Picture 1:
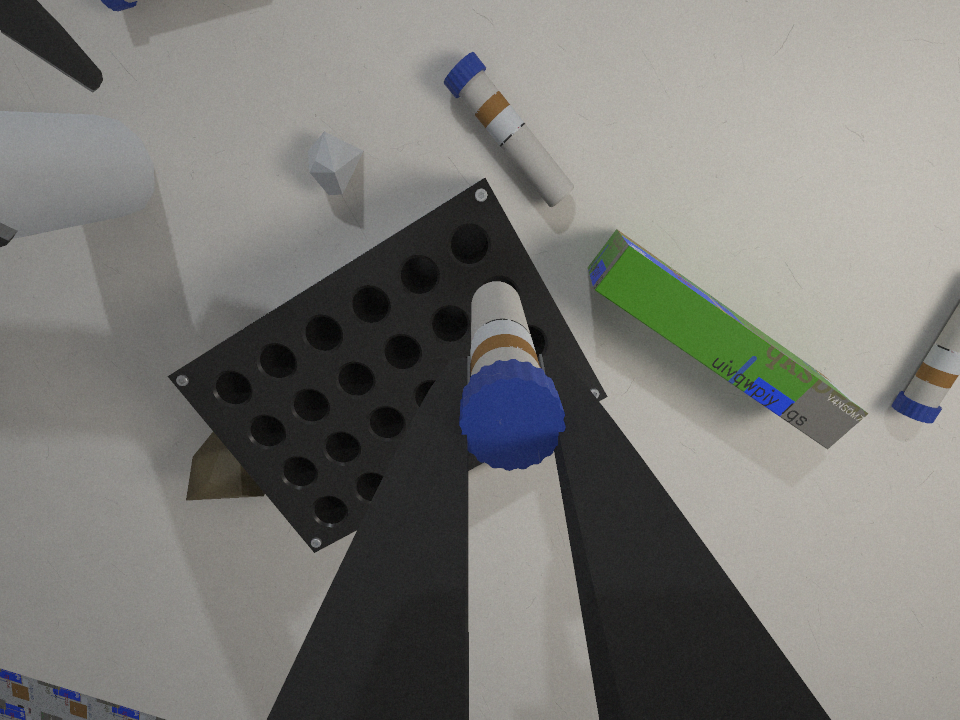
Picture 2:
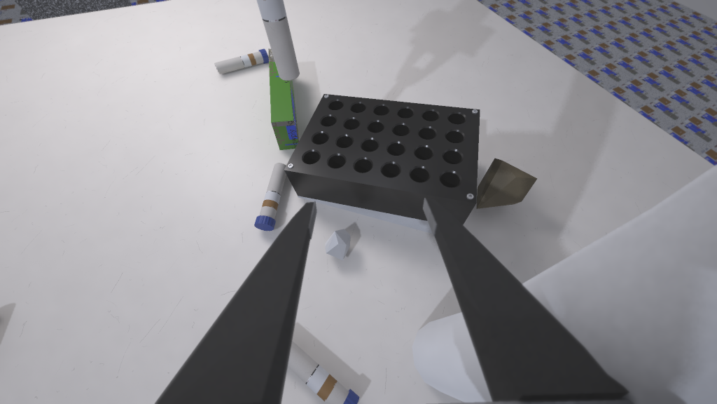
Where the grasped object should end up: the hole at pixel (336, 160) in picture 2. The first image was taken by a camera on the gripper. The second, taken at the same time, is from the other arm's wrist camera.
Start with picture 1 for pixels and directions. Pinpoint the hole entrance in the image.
[418, 276]
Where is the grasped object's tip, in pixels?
[496, 304]
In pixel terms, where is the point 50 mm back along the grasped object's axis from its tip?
[504, 363]
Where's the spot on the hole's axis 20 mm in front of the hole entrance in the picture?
[414, 283]
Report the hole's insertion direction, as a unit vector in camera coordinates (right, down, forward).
[-0.01, -0.31, 0.95]
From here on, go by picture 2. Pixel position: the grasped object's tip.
[289, 75]
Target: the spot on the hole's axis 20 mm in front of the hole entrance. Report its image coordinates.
[333, 146]
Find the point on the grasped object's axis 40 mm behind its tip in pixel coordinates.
[274, 16]
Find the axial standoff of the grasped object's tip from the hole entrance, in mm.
80 mm
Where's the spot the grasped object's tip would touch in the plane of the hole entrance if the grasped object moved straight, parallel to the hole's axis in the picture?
[313, 146]
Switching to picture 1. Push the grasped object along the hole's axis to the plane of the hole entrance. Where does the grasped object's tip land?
[489, 268]
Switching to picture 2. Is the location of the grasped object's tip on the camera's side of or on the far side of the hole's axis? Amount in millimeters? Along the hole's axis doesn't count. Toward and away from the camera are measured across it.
Far side, 28 mm
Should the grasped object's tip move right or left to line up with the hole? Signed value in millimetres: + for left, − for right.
-19
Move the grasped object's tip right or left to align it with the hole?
Right
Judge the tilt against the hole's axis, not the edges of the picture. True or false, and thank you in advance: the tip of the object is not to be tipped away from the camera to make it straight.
False
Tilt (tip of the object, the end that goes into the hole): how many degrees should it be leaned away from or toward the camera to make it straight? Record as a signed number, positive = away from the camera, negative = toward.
2°
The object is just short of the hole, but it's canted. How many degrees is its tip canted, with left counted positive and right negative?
+4°
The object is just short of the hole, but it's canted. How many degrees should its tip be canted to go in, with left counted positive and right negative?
-4°
